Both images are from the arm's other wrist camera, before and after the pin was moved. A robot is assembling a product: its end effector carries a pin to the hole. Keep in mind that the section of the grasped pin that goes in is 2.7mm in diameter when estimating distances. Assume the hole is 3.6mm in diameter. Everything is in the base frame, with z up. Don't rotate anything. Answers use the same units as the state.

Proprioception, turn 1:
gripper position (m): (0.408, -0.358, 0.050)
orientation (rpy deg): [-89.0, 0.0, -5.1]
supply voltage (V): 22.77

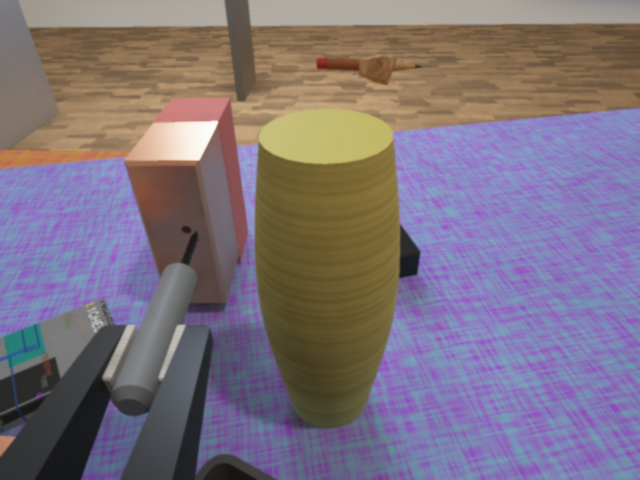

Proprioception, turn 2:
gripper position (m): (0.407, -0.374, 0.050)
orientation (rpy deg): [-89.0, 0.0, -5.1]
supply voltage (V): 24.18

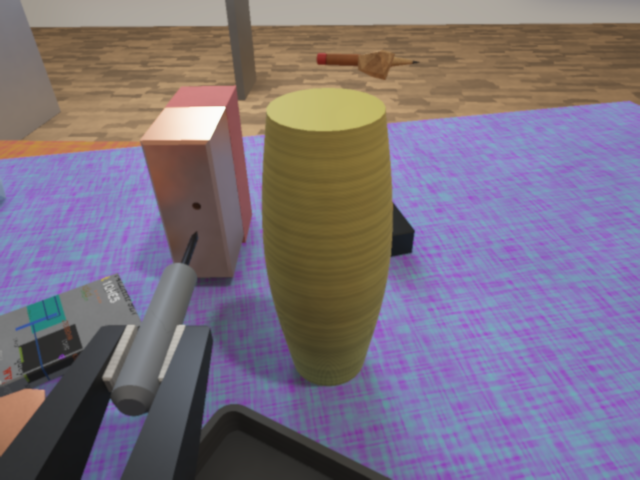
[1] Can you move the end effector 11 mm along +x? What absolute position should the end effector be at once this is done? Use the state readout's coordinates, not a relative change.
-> (0.418, -0.374, 0.050)

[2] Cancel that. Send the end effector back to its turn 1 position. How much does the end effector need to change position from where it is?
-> (0.001, 0.016, 0.000)
